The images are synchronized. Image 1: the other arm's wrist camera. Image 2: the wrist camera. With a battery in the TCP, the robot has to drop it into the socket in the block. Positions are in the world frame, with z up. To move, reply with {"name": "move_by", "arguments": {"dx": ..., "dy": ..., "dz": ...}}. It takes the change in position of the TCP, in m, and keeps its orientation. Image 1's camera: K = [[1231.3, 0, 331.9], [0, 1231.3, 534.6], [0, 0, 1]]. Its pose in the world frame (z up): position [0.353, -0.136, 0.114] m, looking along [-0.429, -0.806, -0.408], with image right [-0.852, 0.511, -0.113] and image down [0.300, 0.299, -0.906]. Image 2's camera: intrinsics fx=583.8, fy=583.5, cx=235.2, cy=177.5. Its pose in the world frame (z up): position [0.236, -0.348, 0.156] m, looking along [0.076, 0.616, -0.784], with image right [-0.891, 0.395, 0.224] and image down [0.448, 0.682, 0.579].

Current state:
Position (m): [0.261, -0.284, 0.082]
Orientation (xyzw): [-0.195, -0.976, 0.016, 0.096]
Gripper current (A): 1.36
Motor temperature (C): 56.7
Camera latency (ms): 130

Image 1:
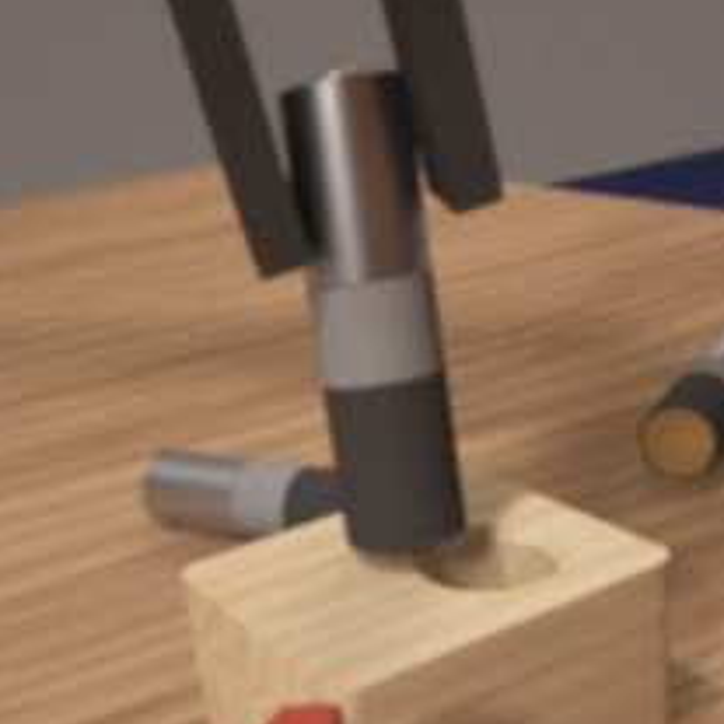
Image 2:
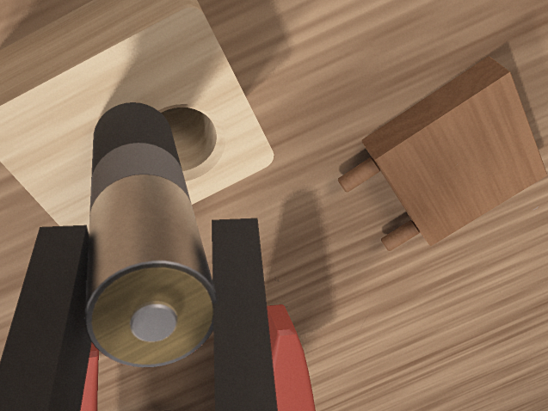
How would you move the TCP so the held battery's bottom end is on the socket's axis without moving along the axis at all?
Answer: {"name": "move_by", "arguments": {"dx": -0.008, "dy": 0.009, "dz": 0.000}}
